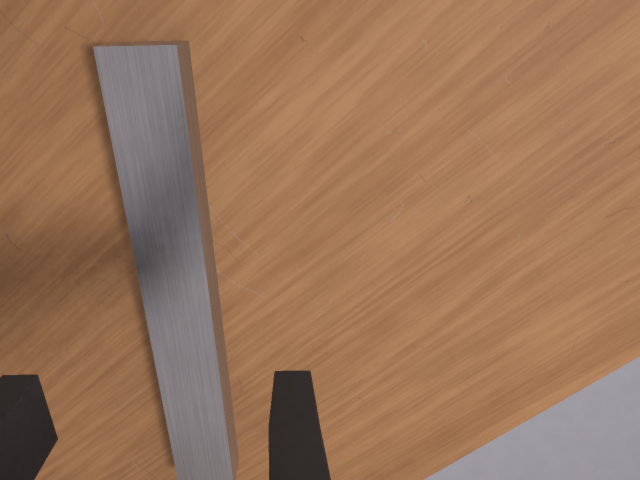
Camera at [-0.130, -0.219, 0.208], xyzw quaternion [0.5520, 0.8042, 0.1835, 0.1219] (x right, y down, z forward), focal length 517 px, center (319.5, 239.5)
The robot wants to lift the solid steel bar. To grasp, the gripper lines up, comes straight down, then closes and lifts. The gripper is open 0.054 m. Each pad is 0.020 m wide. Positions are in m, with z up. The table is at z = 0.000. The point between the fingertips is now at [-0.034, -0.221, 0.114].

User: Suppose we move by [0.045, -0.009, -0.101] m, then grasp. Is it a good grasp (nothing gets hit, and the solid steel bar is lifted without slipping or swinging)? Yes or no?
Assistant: Yes

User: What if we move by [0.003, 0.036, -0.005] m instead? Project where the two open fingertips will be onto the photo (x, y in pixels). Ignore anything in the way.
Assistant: [198, 440] and [406, 437]
